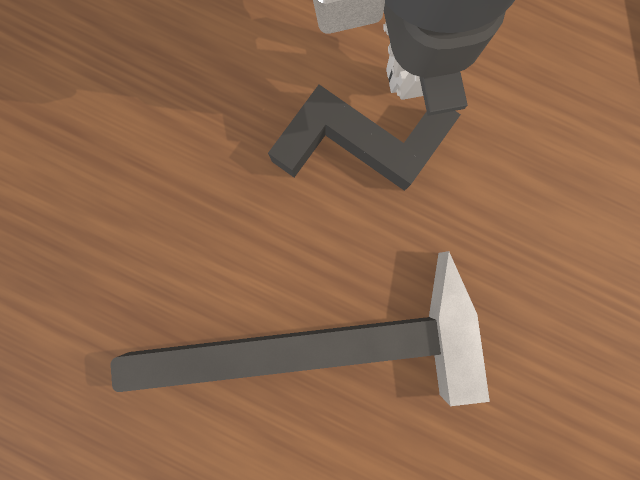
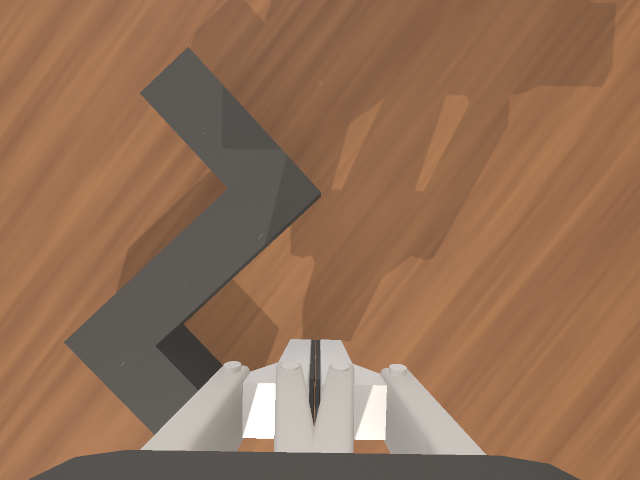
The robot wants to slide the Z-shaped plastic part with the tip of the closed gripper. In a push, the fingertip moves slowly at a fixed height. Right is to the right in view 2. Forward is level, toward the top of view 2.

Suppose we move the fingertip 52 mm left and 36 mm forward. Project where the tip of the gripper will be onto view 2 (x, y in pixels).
(162, 257)

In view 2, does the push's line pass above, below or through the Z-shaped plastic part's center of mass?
Below it

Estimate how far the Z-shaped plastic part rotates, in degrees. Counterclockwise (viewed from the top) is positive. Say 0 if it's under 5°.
-31

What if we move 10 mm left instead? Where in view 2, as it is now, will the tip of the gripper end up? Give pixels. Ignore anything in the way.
(286, 359)
